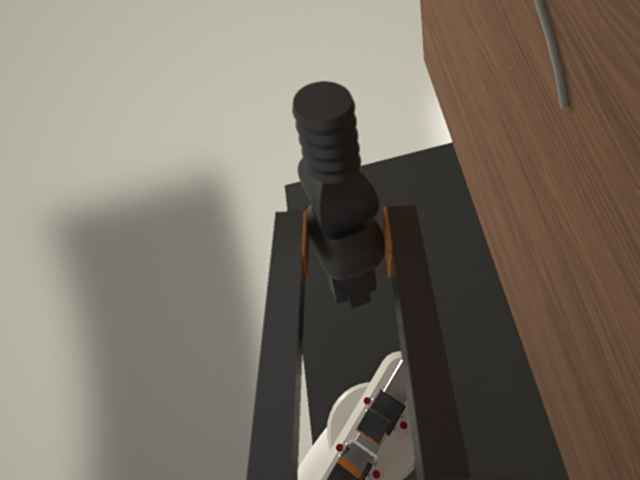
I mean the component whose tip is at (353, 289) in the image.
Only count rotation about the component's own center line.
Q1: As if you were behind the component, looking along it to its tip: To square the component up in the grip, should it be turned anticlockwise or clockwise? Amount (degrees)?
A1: clockwise, 19°
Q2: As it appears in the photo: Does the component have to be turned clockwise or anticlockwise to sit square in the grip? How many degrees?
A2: clockwise, 19°
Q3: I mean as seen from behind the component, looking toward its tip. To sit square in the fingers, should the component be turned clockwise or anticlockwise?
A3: clockwise
